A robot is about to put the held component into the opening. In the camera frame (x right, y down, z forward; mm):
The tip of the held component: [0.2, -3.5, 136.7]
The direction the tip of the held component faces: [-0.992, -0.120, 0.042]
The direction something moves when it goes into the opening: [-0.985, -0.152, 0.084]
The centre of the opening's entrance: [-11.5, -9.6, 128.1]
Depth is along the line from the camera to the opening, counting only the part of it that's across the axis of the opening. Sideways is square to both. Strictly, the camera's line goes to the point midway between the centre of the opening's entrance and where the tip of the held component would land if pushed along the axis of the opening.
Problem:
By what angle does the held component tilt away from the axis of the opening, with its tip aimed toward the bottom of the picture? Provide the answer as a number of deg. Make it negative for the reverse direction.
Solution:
2

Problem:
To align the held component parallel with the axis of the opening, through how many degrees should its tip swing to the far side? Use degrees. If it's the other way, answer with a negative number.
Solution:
2

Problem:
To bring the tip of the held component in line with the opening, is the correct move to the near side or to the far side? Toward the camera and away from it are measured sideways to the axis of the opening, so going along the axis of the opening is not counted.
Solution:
near side

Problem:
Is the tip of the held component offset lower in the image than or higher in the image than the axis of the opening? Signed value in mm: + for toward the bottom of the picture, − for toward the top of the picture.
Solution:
4.6
